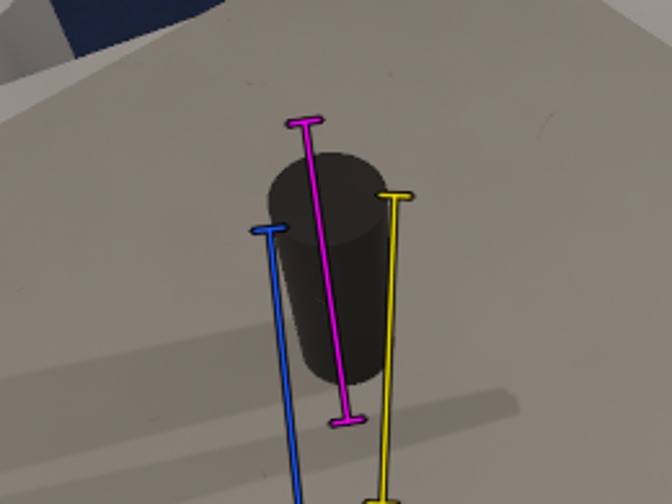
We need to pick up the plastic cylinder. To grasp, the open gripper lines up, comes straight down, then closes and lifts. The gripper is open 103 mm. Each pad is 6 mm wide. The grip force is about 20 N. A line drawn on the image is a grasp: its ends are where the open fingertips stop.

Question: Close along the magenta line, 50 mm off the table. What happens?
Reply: It's held firmly, and lifts cleanly.
